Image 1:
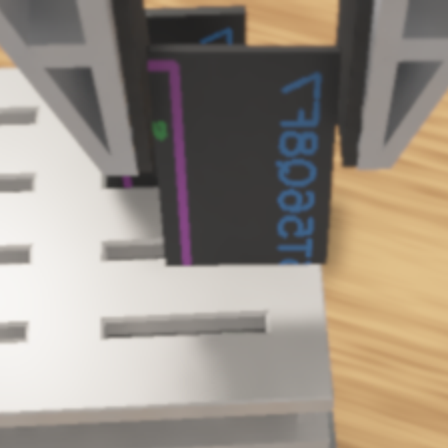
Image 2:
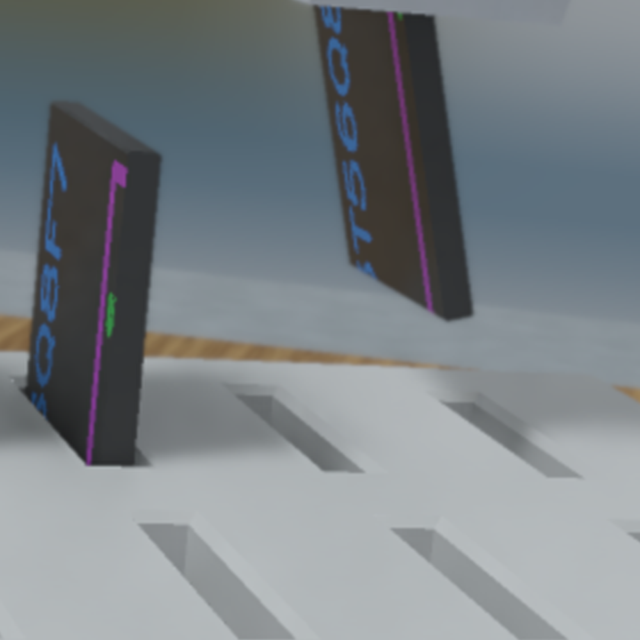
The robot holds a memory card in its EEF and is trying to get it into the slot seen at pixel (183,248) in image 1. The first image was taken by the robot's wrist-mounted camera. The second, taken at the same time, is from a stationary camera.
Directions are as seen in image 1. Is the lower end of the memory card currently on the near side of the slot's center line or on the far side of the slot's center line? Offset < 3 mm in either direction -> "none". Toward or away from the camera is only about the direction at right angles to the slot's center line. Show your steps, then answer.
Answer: Image 1: bottom at (246,262), slot at (183,248)
Image 2: bottom at (409,290), slot at (300,425)
Let g be the gap along the axis, d the offset away from image 1's camera, and s the offset to the right in image 1
s ≈ 9.5 mm
In image 1 it looks -2.9 mm out along the axis: 0.65 g + 0.76 d - 0.03 s = -2.9
In image 2 it looks 10.1 mm out along the axis: 0.98 g - 0.06 d + 0.2 s = 10.1
Solving: g = 7.8 mm, d = -10.1 mm
Answer: near side
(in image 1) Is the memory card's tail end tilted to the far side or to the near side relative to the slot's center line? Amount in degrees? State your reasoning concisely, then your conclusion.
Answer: Bottom at (246,262)
30 mm back along its center line: (244,64)
If it were straight, that would be at (241,100)
The difference has a component of 41.3 px to the far side
At about 5.87 px/mm, that's 41.3 / 5.87 = 7.0 mm
Its tail end leans asin(7.0 / 30) = 13° that way, so its bottom points to the near side
Answer: far side, 13°
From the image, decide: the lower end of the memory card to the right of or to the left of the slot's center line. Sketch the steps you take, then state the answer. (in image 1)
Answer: Bottom at (246,262), slot at (183,248)
Gap along the axis ≈ 7.8 mm
Pushed straight in, it lands at (247,295)
Its miss has a component of 60.4 px right
Scale that way ≈ 6.34 px/mm
Offset = 60.4 / 6.34 = 9.5 mm
Answer: right
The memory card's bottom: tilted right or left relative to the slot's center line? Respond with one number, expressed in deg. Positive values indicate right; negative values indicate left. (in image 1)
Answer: -2
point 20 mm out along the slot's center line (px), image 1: (172,153)
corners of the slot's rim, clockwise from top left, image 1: (104,243), (260,237), (261,252), (104,258)
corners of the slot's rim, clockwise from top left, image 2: (231,385), (273,386), (376,470), (330,469)
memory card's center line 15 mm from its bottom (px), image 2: (380,80)
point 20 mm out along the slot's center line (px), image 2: (329,128)
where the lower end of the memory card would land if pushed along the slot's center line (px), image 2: (397,399)
